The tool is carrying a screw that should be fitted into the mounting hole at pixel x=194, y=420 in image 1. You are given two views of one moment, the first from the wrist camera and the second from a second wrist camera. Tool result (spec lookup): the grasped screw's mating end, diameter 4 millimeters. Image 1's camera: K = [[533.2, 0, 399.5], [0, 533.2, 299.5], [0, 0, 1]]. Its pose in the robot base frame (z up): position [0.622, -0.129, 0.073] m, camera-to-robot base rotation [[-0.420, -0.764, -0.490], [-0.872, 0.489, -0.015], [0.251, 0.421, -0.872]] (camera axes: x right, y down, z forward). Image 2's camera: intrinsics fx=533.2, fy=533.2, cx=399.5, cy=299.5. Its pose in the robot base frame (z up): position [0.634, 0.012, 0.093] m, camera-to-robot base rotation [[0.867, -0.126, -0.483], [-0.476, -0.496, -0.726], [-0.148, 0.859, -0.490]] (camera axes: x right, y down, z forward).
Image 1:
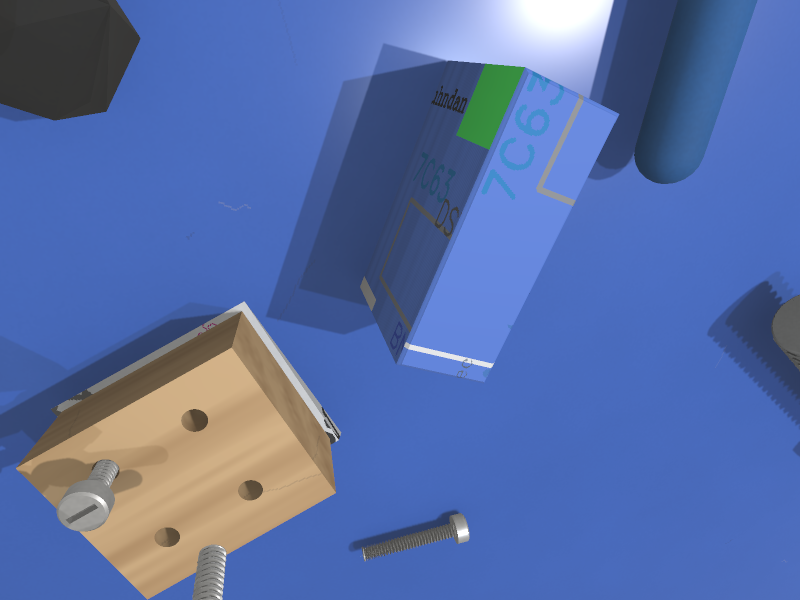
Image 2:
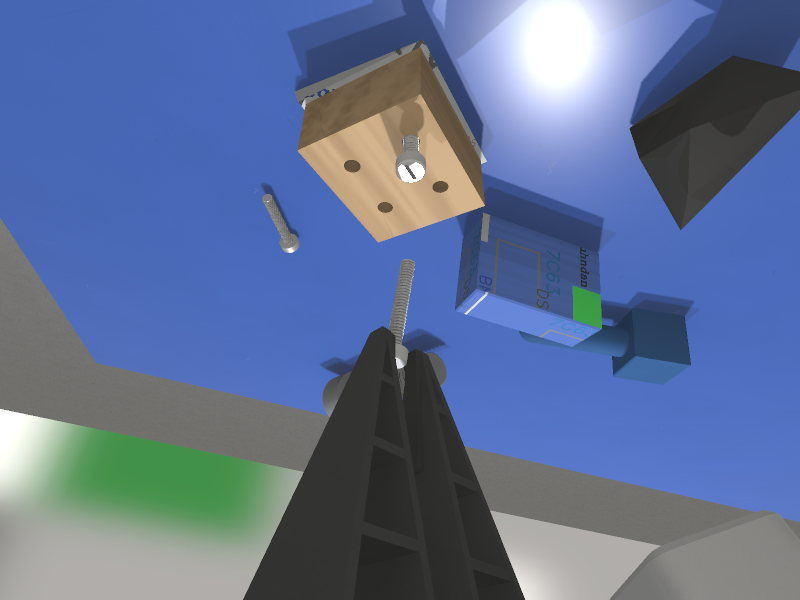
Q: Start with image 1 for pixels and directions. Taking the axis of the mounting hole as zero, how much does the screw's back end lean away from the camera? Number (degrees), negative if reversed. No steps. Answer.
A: +7
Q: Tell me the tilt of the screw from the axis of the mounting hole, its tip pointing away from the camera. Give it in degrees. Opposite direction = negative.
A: -7
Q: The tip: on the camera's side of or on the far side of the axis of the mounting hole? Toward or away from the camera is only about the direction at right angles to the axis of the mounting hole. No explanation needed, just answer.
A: far side
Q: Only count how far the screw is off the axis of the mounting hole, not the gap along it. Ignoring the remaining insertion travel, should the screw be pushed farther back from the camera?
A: No.
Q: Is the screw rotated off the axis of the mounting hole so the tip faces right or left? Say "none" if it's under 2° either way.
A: left
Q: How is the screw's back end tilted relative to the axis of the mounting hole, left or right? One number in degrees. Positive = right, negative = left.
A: +4
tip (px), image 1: (212, 553)
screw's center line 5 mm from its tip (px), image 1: (209, 583)
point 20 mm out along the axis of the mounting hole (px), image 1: (170, 491)
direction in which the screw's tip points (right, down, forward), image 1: [-0.21, -0.42, 0.88]
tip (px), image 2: (408, 262)
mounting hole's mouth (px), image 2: (440, 186)
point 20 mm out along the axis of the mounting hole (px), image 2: (442, 240)
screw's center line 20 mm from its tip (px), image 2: (397, 326)
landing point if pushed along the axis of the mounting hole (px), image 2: (408, 200)
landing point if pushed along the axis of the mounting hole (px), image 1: (230, 460)
